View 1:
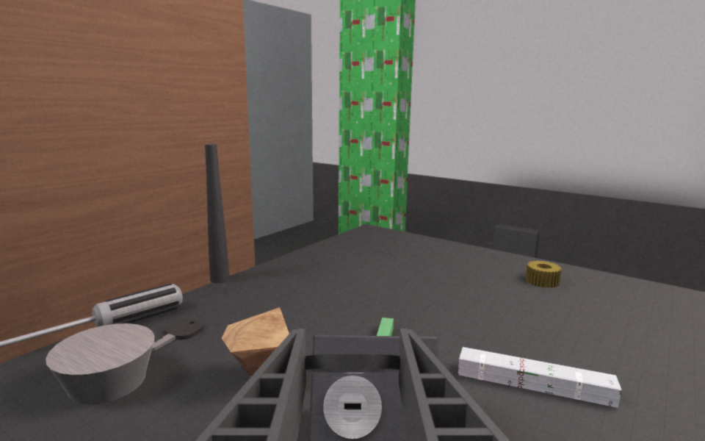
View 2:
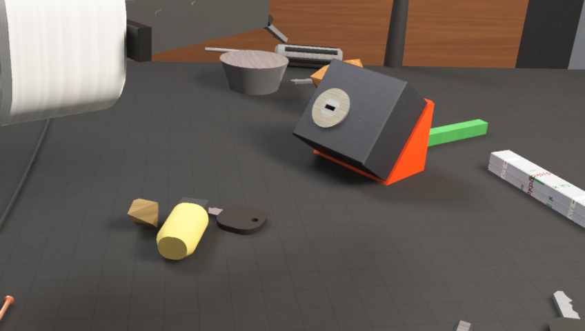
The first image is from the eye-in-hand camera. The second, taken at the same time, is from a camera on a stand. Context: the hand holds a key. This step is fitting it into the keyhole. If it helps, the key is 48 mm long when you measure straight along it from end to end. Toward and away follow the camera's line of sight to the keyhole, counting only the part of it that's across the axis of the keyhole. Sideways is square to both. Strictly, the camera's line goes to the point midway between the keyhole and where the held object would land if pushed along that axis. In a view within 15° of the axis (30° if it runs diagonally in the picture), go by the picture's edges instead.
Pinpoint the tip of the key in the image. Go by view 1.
(352, 369)
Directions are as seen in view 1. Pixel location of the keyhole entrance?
(352, 406)
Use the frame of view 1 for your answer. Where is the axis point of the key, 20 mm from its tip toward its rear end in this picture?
(352, 366)
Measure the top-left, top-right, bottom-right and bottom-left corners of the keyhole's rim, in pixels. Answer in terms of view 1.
(344, 402), (361, 403), (361, 409), (343, 409)
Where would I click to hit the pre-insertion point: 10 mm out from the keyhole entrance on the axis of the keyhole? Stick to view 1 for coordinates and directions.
(352, 407)
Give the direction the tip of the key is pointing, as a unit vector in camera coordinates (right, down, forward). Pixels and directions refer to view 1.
[0.00, 0.35, 0.94]
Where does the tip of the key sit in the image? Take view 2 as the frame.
(284, 41)
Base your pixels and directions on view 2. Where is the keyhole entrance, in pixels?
(330, 107)
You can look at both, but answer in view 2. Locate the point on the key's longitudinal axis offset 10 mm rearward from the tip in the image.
(274, 32)
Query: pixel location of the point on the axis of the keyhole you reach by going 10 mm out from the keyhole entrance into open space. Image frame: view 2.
(322, 101)
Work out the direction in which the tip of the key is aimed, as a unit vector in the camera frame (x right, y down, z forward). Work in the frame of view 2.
[0.55, 0.34, 0.77]
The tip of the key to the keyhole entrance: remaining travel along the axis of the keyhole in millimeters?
63.4 mm
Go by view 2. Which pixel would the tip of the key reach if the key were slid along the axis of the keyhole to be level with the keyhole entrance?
(339, 89)
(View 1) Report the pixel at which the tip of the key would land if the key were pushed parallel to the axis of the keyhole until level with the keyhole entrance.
(352, 375)
